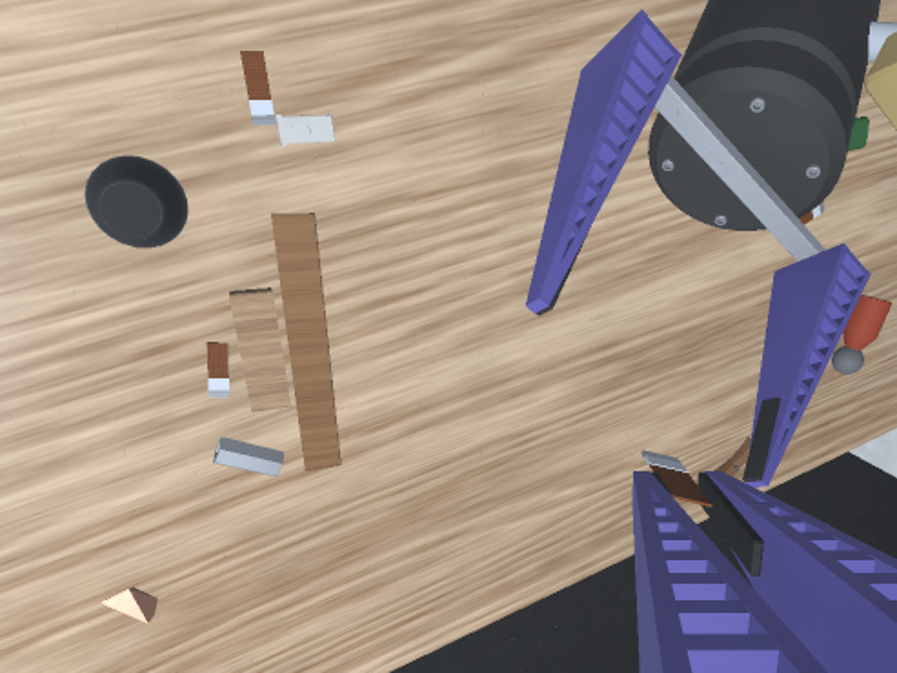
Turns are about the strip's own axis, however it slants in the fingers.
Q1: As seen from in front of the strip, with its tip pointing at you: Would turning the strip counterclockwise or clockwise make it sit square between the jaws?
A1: Clockwise
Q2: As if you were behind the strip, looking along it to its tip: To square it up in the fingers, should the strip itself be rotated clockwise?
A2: No
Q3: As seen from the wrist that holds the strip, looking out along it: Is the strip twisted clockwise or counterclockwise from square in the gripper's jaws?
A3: Clockwise
